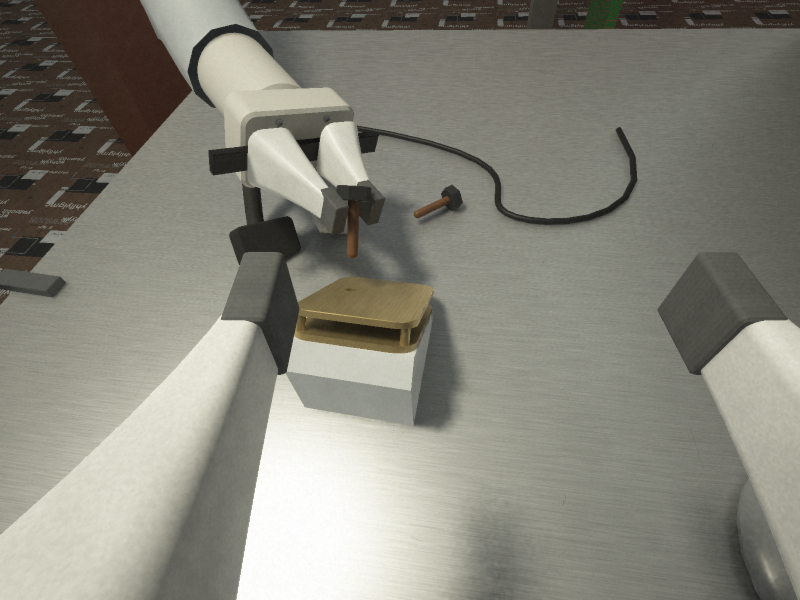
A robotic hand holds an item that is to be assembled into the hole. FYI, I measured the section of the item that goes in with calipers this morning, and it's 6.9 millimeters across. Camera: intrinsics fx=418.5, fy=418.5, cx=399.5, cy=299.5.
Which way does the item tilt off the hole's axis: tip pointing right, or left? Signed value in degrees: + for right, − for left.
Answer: +1
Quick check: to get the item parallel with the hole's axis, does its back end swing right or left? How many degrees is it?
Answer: Right, 1°
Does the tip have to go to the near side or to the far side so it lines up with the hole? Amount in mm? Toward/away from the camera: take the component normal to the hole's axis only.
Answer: Can't tell exactly from this view: probably between 2.0 mm to the near side and 10.0 mm to the far side. A closer look or another angle would help.
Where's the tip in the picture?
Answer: x=352, y=258
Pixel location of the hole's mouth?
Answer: x=350, y=289
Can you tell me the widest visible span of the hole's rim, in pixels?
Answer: 11 px
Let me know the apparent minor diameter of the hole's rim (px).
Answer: 3 px
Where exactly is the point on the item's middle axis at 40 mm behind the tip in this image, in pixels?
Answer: x=354, y=191
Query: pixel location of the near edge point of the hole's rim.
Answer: x=350, y=291
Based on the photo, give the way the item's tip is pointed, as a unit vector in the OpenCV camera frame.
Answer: [-0.05, 0.98, 0.22]
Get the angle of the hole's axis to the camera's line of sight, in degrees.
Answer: 77°
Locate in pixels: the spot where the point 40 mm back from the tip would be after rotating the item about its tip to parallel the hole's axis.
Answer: x=355, y=192
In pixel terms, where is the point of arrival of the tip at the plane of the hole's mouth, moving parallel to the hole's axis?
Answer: x=350, y=289
